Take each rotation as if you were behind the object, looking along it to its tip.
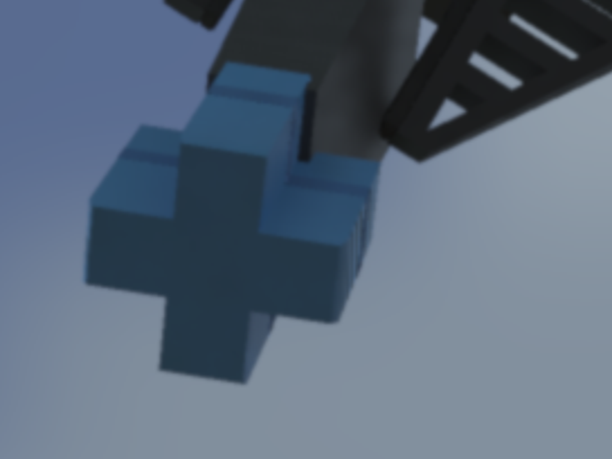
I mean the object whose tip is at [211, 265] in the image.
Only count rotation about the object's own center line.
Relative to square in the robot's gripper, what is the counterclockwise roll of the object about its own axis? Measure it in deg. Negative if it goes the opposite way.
-25
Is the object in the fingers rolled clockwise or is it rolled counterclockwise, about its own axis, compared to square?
clockwise
